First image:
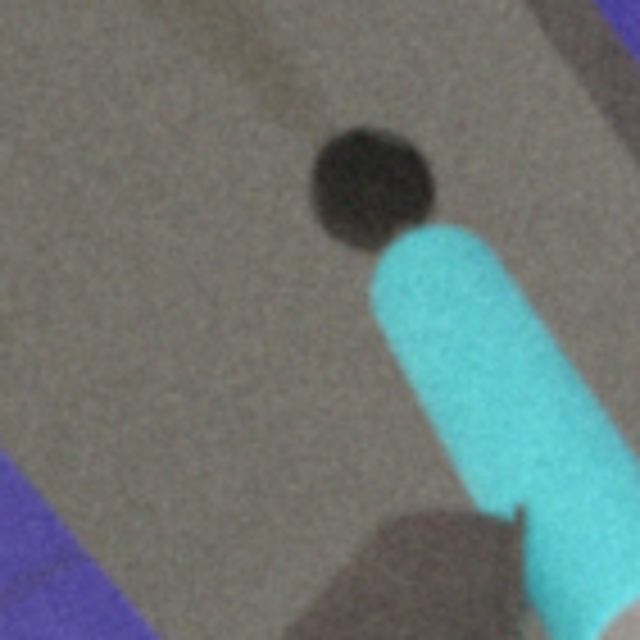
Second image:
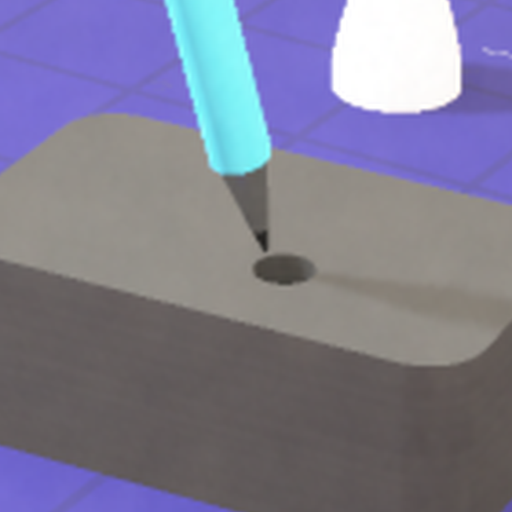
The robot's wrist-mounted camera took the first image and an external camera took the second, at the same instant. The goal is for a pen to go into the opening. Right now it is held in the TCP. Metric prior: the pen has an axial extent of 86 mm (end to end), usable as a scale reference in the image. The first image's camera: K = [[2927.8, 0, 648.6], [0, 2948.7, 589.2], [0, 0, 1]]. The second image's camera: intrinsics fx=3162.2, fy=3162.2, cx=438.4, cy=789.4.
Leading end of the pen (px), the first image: (398, 225)
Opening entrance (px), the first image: (371, 190)
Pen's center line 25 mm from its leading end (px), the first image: (463, 331)
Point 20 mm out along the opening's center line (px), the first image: (345, 271)
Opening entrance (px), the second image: (284, 269)
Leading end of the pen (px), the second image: (265, 250)
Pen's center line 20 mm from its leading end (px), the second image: (235, 134)
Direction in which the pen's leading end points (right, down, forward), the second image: [0.18, 0.71, 0.69]
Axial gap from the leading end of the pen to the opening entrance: 3 mm
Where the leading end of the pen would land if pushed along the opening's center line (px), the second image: (265, 266)
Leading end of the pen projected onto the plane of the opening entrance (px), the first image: (400, 215)
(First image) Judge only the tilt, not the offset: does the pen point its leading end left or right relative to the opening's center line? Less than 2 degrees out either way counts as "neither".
Left
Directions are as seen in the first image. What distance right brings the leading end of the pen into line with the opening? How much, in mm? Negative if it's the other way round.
-3
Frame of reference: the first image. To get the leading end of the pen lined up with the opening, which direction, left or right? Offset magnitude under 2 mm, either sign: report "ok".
Left
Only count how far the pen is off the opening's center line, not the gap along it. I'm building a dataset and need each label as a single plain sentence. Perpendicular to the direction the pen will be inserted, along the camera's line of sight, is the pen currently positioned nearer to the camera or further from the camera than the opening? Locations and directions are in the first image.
It is positioned further from the camera.
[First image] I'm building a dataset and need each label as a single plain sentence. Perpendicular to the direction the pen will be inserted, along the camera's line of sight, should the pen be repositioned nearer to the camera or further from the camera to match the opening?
It should be repositioned nearer to the camera.
